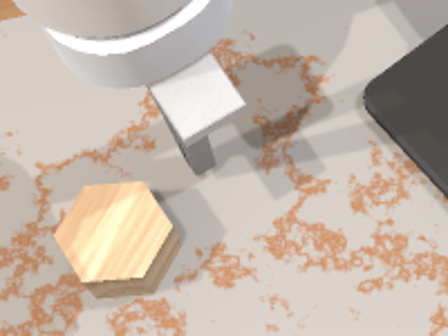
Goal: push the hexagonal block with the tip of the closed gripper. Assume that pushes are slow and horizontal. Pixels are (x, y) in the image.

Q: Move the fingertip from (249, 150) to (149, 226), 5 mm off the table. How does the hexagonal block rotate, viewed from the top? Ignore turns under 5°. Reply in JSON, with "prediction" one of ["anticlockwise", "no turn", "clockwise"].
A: {"prediction": "no turn"}
